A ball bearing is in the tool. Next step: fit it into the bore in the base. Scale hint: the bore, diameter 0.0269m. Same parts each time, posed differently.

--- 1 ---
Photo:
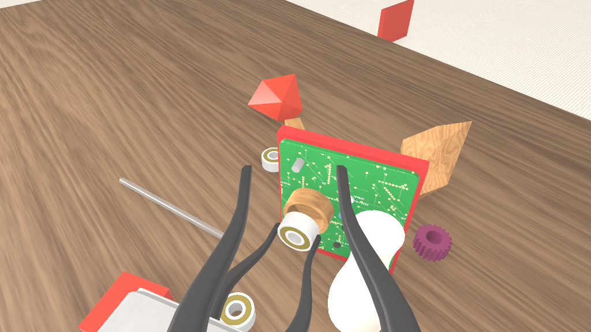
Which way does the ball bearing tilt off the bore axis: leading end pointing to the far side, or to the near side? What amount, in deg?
Near side, 1°
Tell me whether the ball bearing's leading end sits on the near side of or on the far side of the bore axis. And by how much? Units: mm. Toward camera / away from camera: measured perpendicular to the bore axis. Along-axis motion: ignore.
Far side, 2.1 mm
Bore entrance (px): (305, 218)
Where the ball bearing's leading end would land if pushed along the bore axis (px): (304, 219)

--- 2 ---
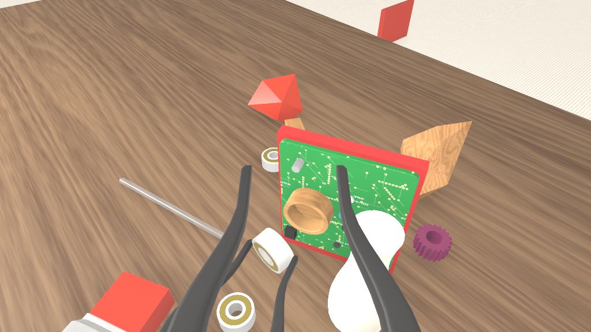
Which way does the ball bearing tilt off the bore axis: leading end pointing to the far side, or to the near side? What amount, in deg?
Near side, 13°
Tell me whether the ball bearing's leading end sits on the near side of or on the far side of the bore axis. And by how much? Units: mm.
Near side, 6.2 mm
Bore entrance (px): (305, 218)
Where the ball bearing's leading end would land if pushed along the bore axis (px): (299, 208)

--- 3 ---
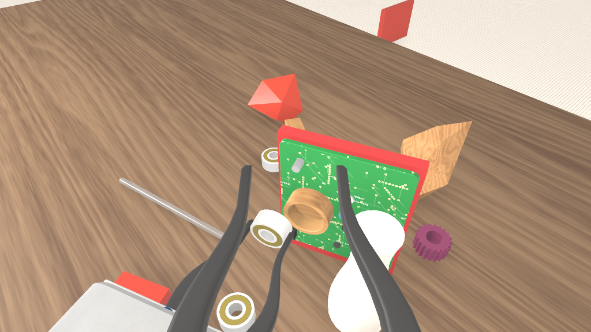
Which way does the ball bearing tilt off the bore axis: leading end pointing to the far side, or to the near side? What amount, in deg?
Near side, 3°
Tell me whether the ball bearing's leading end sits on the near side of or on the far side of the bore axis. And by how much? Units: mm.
Far side, 6.4 mm
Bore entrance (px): (305, 218)
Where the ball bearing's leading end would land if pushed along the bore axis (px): (281, 211)

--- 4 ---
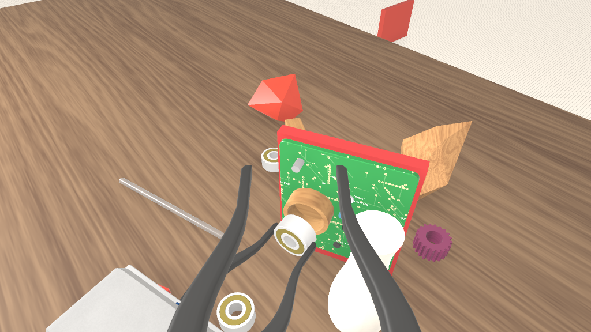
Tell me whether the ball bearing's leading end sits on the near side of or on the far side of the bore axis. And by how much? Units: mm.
0.0 mm
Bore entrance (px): (305, 218)
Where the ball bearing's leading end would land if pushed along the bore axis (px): (305, 218)

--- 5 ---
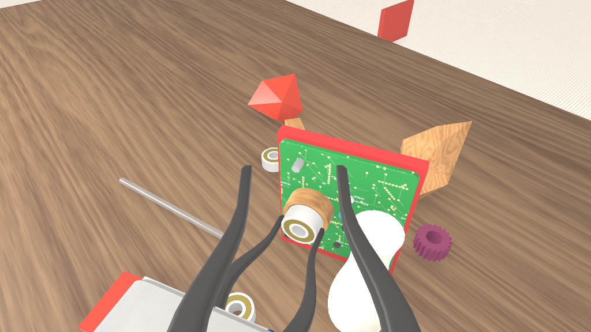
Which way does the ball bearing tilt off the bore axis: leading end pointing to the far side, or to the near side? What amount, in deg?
0°
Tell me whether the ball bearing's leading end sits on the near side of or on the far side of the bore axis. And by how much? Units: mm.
0.0 mm
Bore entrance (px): (305, 218)
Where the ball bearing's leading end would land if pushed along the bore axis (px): (305, 218)

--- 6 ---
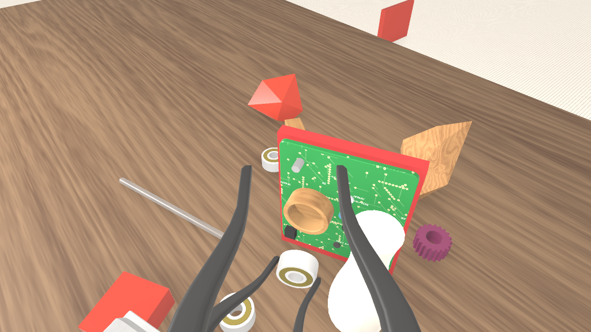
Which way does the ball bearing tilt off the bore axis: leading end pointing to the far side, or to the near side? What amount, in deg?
Far side, 4°
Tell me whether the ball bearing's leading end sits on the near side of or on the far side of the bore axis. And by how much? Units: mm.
Far side, 11.8 mm
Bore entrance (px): (305, 218)
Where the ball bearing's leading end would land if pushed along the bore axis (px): (312, 232)

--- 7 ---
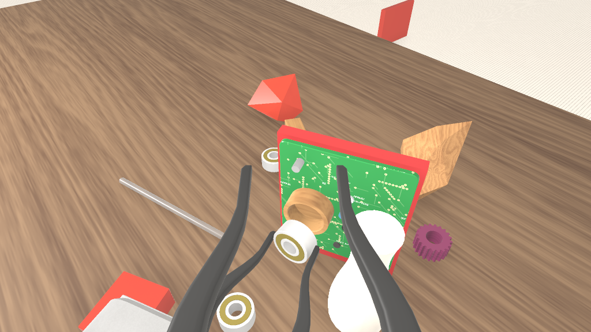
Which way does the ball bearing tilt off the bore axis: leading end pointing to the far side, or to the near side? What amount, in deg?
Far side, 1°
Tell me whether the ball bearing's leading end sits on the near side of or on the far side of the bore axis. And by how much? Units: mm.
Near side, 3.2 mm
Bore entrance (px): (305, 218)
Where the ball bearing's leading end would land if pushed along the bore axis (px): (309, 217)

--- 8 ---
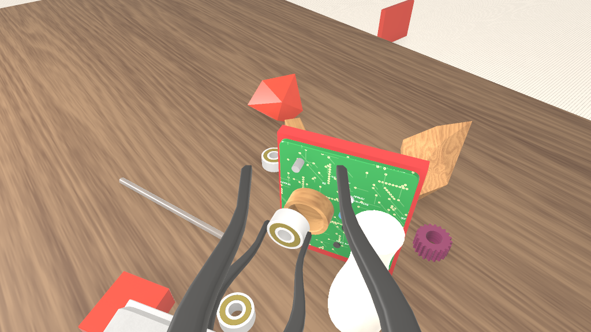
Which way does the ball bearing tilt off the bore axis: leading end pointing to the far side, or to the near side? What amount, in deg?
Far side, 2°
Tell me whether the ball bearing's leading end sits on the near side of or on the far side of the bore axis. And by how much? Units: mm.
Near side, 0.3 mm
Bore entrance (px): (305, 218)
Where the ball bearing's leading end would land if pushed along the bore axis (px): (296, 213)
